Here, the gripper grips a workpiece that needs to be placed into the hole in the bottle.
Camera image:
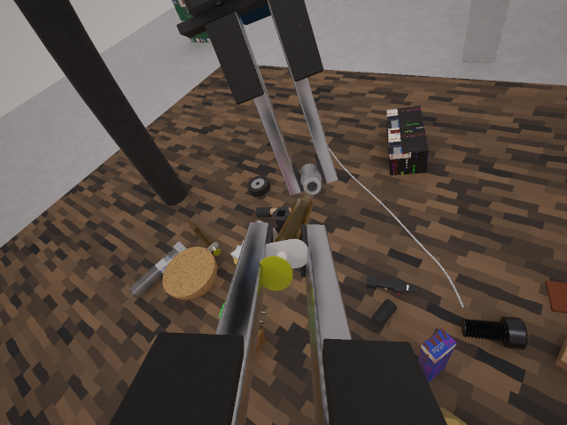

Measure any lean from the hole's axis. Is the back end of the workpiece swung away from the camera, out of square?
No
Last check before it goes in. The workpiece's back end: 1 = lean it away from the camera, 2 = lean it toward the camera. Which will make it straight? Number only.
1
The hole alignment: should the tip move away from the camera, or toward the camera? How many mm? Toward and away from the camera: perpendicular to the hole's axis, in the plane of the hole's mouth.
toward, 6.2 mm
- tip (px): (306, 198)
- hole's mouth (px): (312, 186)
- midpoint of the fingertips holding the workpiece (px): (286, 239)
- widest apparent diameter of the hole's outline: 11 px
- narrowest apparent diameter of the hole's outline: 10 px
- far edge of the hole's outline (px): (313, 191)
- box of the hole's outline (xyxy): [307, 181, 317, 191]
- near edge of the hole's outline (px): (311, 181)
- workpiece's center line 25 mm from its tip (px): (302, 209)
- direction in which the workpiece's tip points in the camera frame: [0.18, -0.29, 0.94]
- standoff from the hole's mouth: 5.6 mm
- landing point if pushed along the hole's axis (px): (306, 196)
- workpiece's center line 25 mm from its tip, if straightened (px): (308, 212)
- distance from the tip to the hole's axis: 8.0 mm
